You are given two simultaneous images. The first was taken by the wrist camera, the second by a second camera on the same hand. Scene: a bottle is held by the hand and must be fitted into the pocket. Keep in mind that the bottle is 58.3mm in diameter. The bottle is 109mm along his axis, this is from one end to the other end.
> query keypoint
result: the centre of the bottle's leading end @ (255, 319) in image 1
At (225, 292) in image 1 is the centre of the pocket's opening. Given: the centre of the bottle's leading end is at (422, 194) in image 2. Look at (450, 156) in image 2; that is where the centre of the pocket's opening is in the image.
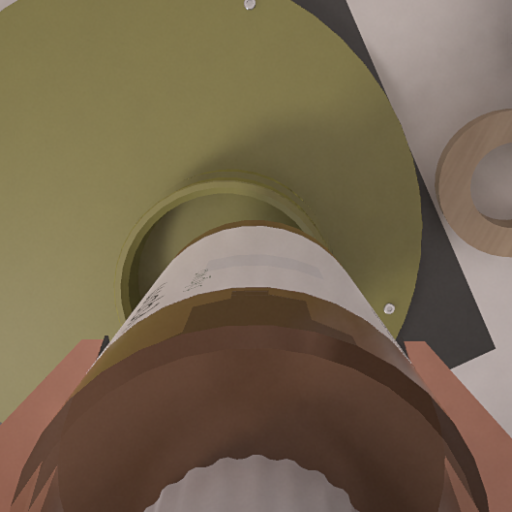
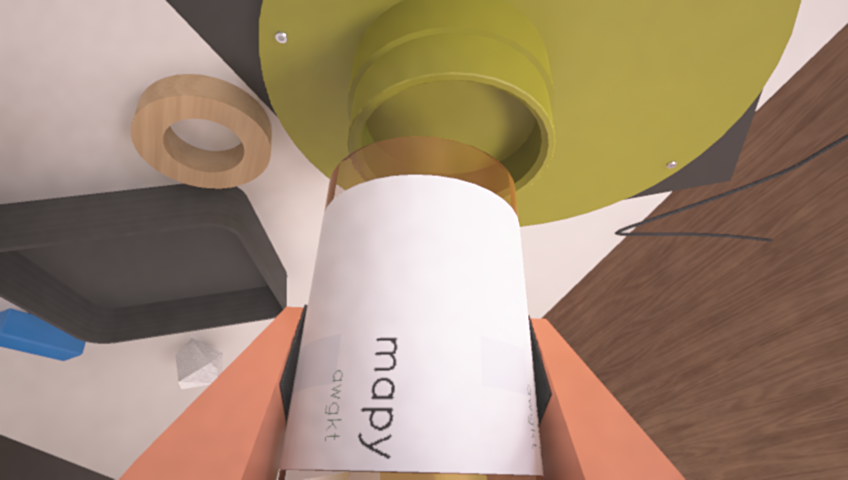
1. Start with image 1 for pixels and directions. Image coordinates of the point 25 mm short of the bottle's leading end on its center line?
(254, 351)

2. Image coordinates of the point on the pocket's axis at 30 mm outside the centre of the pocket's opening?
(219, 321)

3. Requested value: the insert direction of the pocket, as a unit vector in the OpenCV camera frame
[-0.02, -0.15, 0.99]

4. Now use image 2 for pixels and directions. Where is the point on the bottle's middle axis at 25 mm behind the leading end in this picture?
(419, 265)

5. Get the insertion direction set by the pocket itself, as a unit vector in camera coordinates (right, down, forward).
[0.02, -0.87, 0.50]

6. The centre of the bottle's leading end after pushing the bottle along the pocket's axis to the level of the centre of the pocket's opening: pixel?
(423, 149)

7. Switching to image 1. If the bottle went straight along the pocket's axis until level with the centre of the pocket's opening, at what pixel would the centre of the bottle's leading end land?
(255, 301)

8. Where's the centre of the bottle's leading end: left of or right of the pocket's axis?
right

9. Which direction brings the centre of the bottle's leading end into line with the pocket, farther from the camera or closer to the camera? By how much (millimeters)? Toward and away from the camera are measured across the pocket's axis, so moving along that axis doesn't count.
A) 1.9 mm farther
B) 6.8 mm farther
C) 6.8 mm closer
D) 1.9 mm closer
D

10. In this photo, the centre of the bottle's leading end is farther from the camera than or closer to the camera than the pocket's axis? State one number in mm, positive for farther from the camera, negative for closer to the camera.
1.9

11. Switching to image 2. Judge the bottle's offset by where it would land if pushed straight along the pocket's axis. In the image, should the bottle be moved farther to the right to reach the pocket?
Yes
